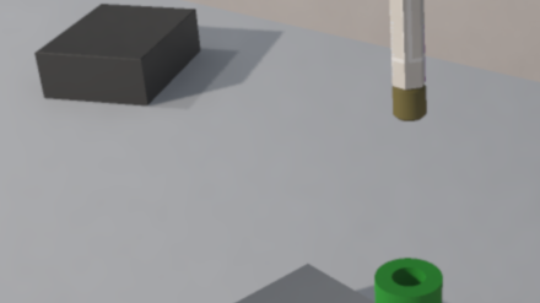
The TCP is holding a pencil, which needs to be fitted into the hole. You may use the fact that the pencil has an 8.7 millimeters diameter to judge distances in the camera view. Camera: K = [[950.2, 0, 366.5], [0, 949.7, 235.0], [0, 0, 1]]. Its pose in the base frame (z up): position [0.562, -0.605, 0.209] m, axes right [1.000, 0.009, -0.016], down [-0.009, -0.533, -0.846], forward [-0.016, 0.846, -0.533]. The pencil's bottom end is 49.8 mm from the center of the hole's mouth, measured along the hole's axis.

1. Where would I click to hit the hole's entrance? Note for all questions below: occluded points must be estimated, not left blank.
[408, 276]
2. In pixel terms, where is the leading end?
[410, 116]
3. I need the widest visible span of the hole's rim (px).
34 px
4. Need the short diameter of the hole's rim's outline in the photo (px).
19 px
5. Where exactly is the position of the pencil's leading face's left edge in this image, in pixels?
[397, 117]
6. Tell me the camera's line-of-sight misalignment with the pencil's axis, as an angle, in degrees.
69 degrees
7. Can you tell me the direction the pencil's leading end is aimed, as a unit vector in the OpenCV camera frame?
[0.05, 0.88, 0.48]
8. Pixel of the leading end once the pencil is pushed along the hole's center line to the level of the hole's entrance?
[408, 276]
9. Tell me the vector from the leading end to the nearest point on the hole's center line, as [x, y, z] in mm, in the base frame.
[0.0, -0.1, 0.0]
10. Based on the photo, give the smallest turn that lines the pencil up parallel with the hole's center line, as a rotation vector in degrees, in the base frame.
[4, 2, 0]
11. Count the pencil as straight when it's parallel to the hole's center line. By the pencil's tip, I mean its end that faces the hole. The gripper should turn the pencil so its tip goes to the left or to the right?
So the tip goes to the left.
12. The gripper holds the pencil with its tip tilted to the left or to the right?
The tip is tilted to the right.
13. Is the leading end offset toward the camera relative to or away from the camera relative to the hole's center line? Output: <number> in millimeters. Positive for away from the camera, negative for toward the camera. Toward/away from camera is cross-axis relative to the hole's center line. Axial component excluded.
0
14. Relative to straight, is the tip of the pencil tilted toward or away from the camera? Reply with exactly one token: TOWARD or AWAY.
TOWARD
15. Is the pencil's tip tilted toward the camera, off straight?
Yes.
